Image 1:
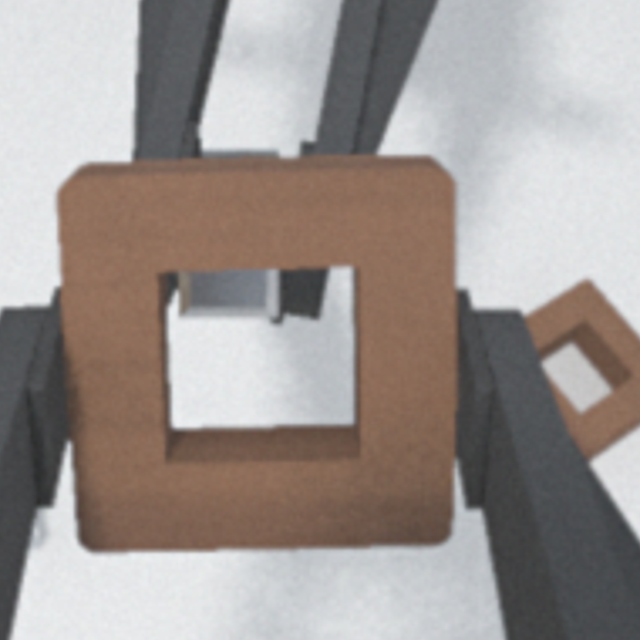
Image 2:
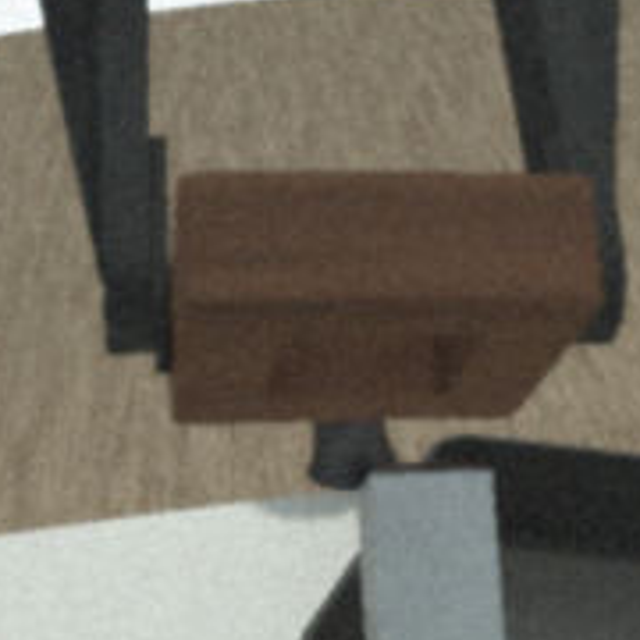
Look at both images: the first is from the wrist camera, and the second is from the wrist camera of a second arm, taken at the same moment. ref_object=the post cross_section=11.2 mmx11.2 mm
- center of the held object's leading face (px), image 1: [260, 337]
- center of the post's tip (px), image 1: [228, 270]
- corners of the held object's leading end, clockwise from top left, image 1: [70, 162], [442, 153], [440, 504], [90, 512]
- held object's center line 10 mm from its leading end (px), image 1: [260, 360]
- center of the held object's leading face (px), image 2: [369, 367]
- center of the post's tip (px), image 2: [421, 470]
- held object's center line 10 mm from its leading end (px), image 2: [363, 273]
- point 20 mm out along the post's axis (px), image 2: [406, 267]
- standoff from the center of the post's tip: 11.6 mm
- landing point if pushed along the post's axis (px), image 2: [376, 482]
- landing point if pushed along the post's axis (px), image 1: [260, 320]
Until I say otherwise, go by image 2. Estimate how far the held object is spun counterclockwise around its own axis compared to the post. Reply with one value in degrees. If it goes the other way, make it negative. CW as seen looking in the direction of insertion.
2
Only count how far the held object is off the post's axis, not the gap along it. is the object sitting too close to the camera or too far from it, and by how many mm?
too far from the camera, 5.1 mm
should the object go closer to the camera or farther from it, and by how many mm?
closer to the camera, 5.1 mm
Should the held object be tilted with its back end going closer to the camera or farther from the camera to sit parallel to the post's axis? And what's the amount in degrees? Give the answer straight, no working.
closer, 4°
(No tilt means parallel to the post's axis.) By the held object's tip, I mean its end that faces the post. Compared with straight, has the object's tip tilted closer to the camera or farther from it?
Closer to the camera.
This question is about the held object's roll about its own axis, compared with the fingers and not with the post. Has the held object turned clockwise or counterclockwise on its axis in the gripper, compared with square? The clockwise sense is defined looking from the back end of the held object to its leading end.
counterclockwise
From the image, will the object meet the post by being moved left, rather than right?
No
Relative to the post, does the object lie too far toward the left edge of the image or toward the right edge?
It lies too far toward the left edge.
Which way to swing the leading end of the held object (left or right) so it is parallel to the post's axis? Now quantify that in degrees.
0°
